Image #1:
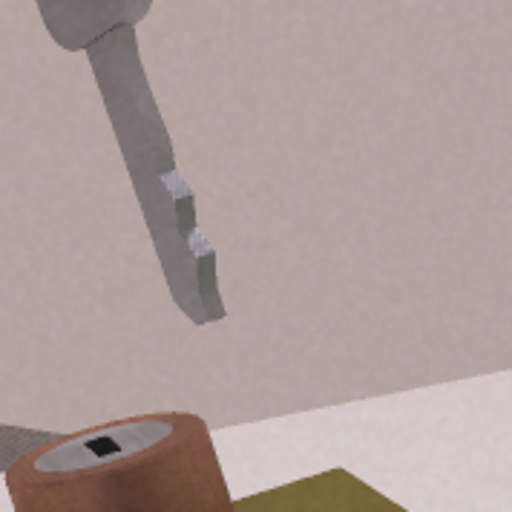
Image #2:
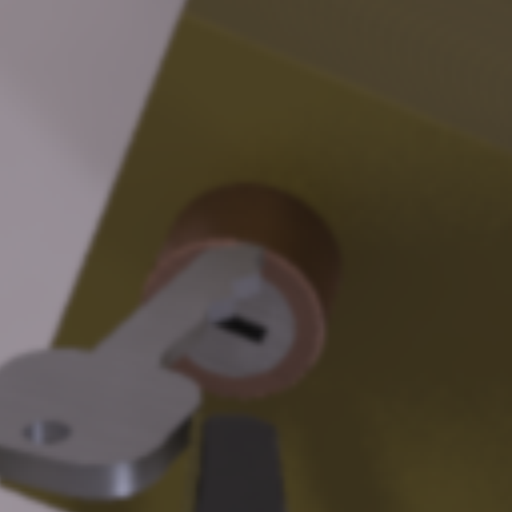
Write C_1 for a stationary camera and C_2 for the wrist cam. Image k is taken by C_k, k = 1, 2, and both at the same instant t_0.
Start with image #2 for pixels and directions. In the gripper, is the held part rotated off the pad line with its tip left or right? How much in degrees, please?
right, 20.7°
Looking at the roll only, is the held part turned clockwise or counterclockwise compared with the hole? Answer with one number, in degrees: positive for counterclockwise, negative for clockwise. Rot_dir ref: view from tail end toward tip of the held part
20.2
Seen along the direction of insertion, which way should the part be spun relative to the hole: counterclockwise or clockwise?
It should be spun clockwise.
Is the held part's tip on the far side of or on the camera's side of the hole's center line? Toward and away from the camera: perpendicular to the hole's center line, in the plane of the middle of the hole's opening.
camera's side
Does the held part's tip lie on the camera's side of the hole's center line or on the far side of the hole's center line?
camera's side
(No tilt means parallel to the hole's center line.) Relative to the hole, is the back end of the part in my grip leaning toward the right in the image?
No
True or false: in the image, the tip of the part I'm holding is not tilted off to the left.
True
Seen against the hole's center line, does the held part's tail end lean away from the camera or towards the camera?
towards
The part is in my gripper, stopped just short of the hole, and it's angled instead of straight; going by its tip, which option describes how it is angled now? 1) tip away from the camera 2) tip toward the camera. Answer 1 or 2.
1
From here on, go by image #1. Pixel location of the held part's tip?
[212, 321]
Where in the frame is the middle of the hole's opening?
[102, 446]
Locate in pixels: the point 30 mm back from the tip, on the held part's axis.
[107, 27]
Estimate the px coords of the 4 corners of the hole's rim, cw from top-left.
[83, 443], [106, 435], [123, 450], [98, 458]
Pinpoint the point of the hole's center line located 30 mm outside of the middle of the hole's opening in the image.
[2, 144]
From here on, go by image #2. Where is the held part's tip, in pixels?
[254, 255]
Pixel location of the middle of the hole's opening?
[230, 322]
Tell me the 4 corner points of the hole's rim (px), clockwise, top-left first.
[200, 299], [269, 328], [261, 345], [192, 317]
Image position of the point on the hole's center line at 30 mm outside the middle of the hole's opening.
[169, 486]
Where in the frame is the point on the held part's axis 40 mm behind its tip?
[69, 428]
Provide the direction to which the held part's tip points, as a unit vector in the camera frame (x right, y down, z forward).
[0.35, -0.40, 0.85]
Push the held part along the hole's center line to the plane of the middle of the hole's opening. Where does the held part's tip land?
[268, 217]
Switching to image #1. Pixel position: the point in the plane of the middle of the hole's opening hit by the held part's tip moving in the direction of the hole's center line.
[238, 400]
